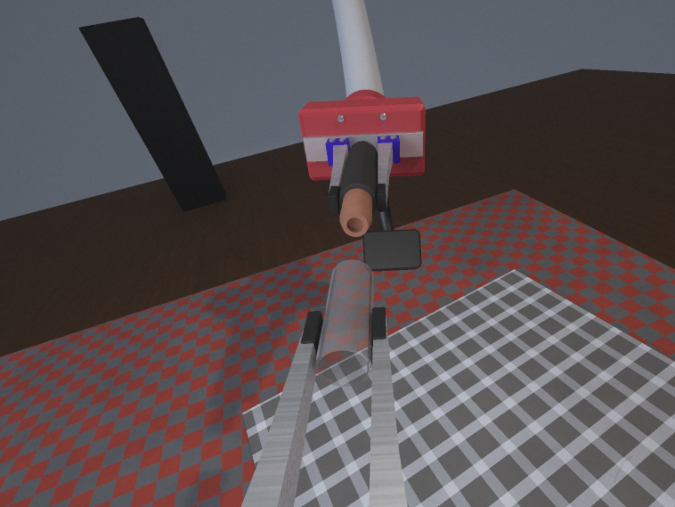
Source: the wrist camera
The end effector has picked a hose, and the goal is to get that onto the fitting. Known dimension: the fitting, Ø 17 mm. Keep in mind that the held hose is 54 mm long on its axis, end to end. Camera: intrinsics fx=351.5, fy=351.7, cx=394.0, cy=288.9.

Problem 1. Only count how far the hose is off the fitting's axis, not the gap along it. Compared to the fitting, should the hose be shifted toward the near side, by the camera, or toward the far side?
Toward the near side, 12 mm.
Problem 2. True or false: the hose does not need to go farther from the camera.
True
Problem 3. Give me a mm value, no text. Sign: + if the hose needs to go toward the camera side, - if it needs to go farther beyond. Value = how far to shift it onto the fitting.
12
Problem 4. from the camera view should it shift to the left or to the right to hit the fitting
to the left
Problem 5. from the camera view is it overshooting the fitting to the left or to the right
to the right
